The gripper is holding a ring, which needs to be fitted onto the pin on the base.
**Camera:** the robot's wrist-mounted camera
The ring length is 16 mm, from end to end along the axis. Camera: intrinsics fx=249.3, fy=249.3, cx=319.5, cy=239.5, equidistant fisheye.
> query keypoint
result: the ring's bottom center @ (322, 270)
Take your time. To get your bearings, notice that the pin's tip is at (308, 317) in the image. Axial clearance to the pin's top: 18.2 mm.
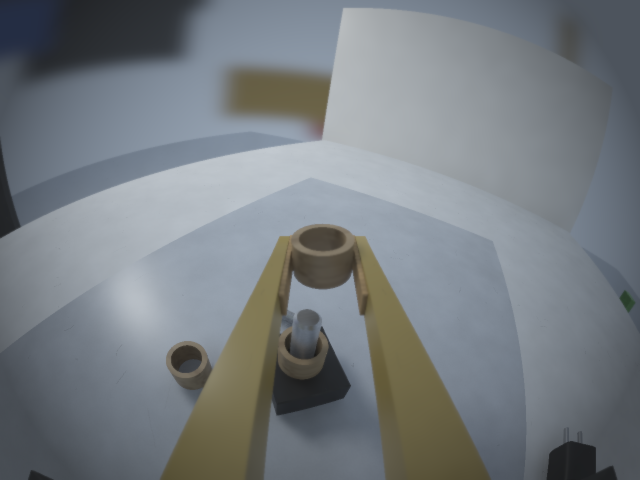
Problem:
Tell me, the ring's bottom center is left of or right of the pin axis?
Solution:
Right
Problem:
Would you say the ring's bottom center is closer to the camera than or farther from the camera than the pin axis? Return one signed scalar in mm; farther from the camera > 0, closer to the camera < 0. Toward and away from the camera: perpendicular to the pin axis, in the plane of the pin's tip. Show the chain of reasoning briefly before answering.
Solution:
Bottom at (322, 270), pin at (308, 317)
Gap along the axis ≈ 18.2 mm
Pushed straight on, it lands at (316, 300)
Its miss has a component of 18.3 px farther from the camera
Scale that way ≈ 1.6 px/mm
Offset = 18.3 / 1.6 = 11.4 mm
Final answer: 11.4
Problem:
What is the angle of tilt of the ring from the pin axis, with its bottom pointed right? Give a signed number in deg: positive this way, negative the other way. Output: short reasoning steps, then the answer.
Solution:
Bottom at (322, 270)
10 mm back along its center line: (322, 250)
If it were straight, that would be at (326, 250)
The difference has a component of 3.6 px left
At about 2.5 px/mm, that's 3.6 / 2.5 = 1.4 mm
Its back end leans asin(1.4 / 10) = 8° that way, so its bottom points right
Final answer: 8
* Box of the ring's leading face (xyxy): [293, 254, 351, 289]
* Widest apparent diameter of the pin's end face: 23 px
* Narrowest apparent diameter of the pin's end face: 17 px
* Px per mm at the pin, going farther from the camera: 1.7
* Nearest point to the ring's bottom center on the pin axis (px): (313, 287)
